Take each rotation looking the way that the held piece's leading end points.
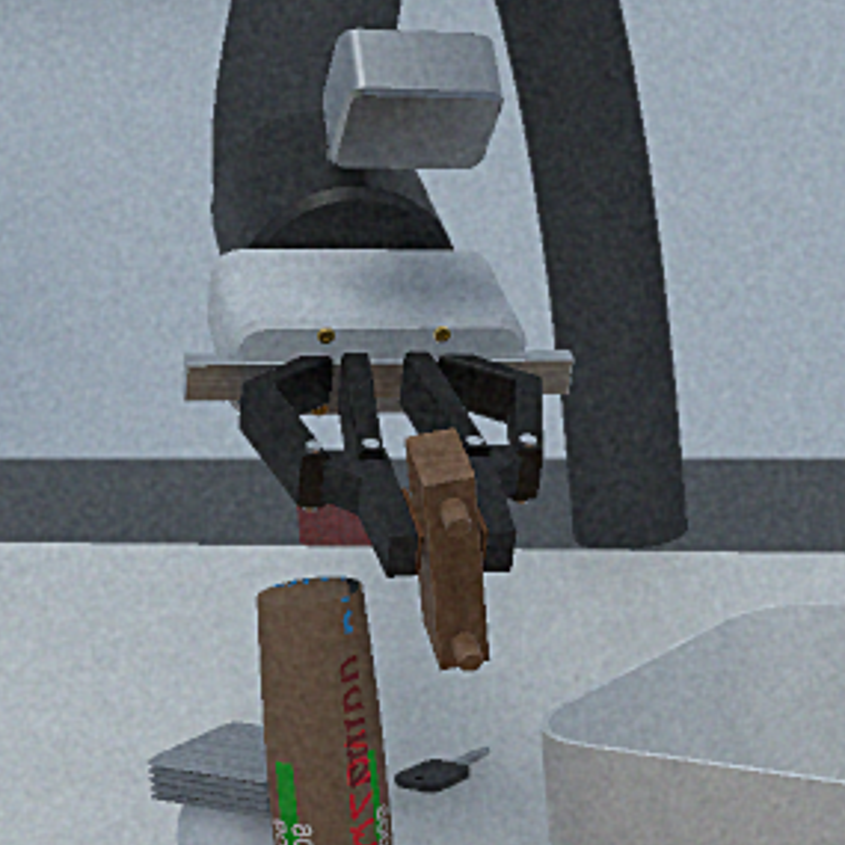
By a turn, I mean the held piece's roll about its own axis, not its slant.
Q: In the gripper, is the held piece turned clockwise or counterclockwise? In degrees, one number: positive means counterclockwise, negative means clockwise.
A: -10
